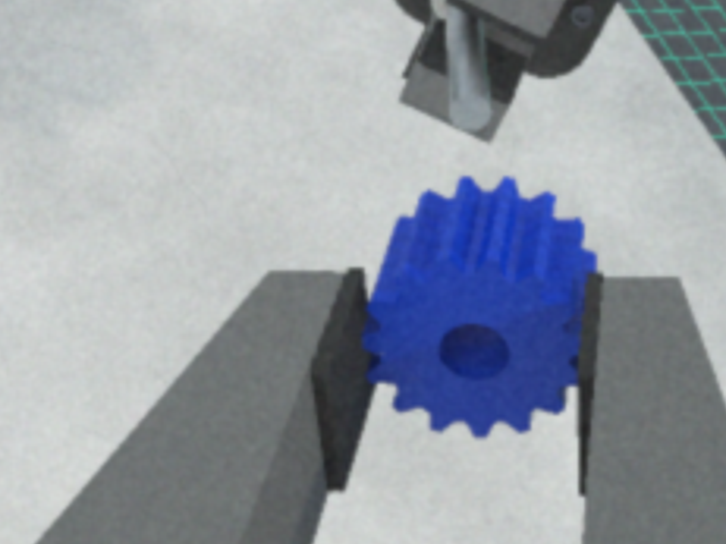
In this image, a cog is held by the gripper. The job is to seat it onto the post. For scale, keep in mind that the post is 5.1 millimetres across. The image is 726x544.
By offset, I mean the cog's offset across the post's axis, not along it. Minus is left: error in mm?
1.3 mm
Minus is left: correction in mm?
-1.3 mm
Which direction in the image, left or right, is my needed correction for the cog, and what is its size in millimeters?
Left, 1.3 mm
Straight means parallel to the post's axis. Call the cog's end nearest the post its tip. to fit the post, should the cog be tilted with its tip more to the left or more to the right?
left
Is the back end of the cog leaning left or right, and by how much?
Left, 10°
